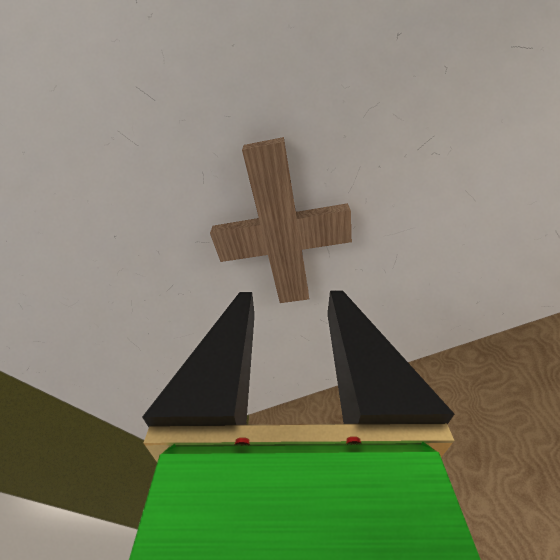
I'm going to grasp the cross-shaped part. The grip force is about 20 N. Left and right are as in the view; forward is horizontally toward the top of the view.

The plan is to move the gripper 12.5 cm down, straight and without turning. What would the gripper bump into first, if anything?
The cross-shaped part

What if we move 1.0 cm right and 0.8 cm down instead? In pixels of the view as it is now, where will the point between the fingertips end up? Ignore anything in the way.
[309, 293]

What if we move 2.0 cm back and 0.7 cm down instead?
[289, 319]

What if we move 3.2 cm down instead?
[289, 265]

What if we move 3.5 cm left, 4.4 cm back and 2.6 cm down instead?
[236, 323]
